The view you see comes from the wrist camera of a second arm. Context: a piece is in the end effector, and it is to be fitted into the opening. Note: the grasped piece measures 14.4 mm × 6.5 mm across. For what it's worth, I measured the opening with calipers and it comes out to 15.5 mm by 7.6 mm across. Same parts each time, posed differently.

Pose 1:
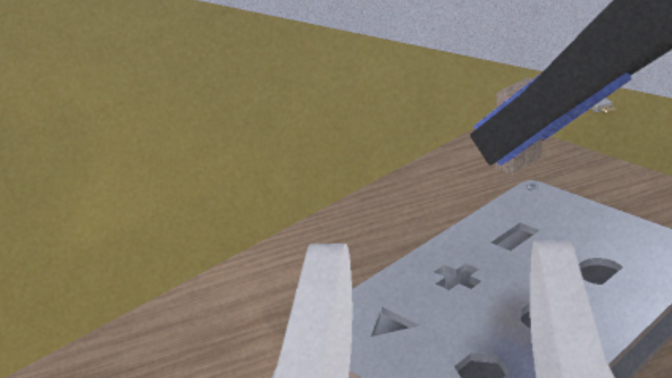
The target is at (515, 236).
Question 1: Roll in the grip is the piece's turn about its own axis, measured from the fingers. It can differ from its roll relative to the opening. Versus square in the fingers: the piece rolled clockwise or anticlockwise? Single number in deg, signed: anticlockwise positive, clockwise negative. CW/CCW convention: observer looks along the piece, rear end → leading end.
0.0
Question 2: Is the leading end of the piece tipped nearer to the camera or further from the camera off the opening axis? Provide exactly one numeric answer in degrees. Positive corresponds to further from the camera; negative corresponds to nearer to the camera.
0.0
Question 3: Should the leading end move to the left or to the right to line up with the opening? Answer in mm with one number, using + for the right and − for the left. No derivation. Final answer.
0.0
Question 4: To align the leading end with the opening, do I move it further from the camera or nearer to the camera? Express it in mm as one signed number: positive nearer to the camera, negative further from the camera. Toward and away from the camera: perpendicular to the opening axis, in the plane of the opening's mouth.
0.0

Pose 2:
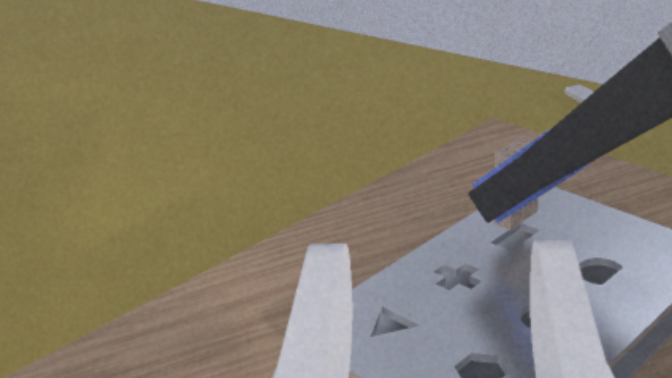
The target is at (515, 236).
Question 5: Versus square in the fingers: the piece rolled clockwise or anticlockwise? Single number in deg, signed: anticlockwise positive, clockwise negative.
0.0
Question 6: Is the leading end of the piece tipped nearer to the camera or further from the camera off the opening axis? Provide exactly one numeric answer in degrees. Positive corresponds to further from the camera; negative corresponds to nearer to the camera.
+0.1
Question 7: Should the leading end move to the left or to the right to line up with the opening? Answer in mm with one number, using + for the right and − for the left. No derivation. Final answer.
+0.2
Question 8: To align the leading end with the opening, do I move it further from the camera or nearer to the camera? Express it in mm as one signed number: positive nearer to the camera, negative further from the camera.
+0.4

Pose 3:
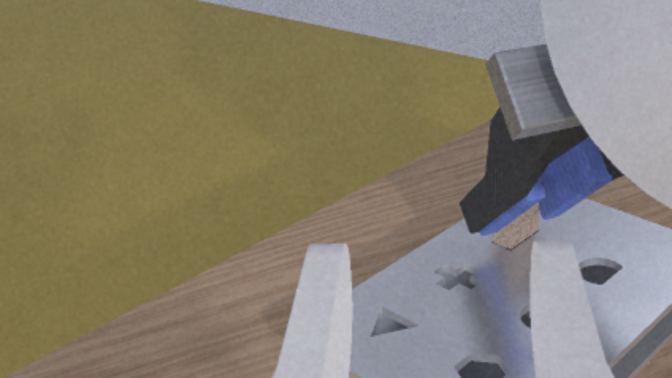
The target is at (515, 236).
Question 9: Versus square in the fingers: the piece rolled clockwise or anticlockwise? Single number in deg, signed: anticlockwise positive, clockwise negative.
+24.3
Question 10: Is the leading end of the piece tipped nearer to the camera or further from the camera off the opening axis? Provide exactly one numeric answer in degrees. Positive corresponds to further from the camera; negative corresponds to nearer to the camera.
-0.1
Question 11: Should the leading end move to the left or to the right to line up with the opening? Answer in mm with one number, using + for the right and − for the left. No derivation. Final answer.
-0.1
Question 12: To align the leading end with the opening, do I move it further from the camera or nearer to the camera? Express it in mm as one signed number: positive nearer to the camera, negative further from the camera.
-0.1

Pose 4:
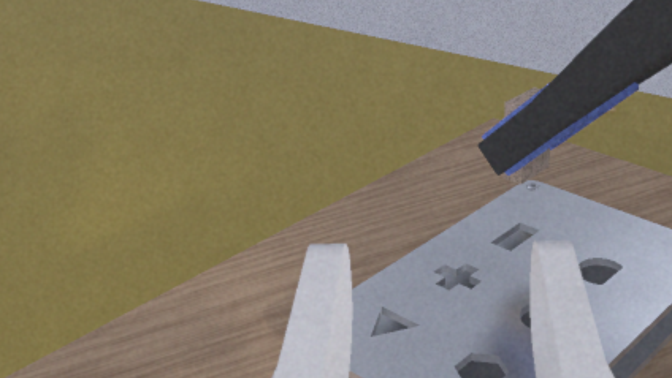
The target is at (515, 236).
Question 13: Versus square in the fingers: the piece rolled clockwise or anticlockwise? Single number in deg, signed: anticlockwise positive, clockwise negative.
0.0
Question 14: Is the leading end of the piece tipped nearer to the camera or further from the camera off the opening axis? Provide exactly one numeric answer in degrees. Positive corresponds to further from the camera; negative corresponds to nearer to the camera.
-0.5
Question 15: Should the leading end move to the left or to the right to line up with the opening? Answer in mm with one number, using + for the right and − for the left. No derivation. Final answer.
-2.4
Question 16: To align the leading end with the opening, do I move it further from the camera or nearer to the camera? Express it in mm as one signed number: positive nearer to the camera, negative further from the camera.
-1.2

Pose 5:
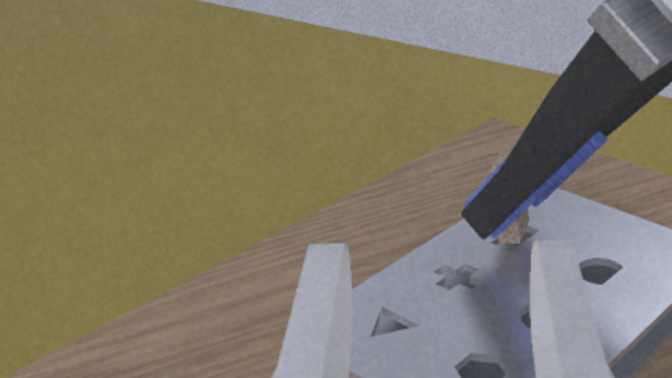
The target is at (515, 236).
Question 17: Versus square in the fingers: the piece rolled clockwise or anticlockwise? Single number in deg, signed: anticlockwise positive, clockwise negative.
+23.9
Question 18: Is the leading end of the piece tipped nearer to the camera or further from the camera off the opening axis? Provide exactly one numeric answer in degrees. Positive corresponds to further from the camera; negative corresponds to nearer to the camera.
-2.2
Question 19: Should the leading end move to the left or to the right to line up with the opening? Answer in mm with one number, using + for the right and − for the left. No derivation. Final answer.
+0.3
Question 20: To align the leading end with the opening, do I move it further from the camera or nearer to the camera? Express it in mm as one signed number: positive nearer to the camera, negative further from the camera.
+0.2

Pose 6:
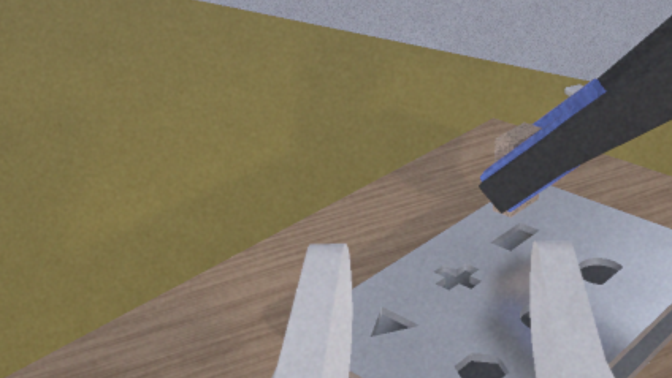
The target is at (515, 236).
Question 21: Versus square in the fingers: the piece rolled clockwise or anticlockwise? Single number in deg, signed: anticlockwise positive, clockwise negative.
-15.9
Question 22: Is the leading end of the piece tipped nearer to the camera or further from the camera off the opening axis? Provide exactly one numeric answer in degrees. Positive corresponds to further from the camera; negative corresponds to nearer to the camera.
0.0
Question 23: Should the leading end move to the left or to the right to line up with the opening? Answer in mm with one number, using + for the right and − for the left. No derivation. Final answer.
+0.2
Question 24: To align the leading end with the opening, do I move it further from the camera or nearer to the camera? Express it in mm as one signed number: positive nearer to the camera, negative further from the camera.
-0.1

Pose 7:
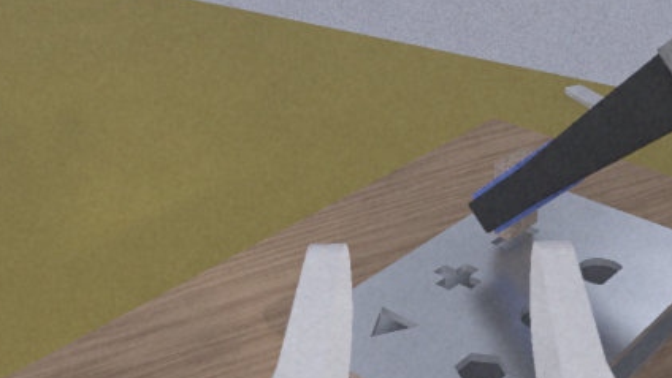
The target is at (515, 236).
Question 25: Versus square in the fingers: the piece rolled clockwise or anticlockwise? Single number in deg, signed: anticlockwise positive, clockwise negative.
0.0
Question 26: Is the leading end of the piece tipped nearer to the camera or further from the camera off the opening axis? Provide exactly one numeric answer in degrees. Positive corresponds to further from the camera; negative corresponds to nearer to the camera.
+0.2
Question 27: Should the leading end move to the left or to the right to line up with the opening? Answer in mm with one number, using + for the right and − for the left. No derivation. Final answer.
+0.2
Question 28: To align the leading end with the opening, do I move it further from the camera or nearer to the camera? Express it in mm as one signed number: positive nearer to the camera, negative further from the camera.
0.0

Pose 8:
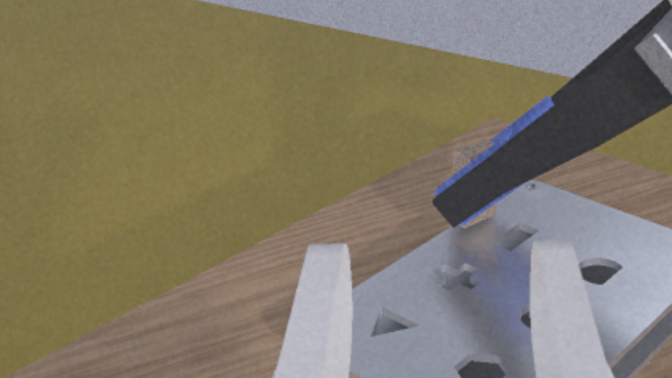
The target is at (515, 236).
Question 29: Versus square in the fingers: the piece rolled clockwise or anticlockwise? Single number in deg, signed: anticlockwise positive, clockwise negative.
-14.6
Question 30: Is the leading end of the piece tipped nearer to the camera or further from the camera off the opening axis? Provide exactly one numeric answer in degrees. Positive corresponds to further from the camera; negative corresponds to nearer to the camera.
-3.4
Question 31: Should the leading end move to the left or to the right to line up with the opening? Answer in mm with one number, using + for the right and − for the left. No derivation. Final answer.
+13.4
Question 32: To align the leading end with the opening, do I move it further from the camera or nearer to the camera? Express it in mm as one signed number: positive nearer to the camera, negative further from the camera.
+7.7
